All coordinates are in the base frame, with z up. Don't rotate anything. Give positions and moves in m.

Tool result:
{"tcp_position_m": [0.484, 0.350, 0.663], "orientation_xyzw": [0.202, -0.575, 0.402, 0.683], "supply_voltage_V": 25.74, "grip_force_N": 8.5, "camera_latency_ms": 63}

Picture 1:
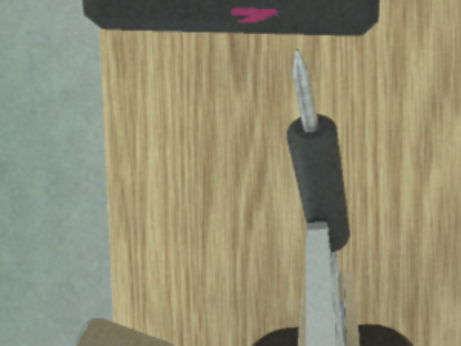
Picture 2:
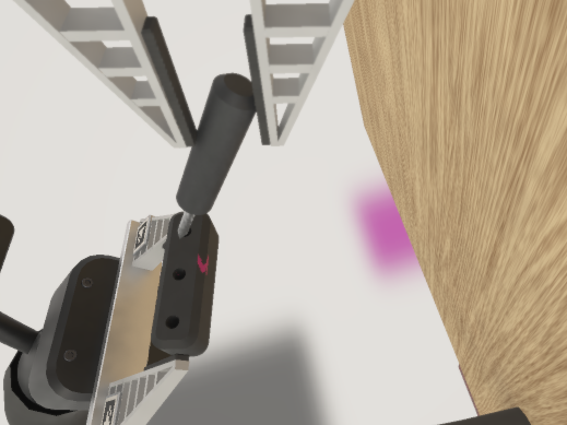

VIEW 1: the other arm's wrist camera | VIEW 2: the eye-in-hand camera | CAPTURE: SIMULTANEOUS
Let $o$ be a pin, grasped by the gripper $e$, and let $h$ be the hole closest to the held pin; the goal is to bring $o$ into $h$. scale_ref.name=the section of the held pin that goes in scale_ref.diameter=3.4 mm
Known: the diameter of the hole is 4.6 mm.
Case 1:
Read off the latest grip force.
8.5 N
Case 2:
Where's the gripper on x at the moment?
0.484 m
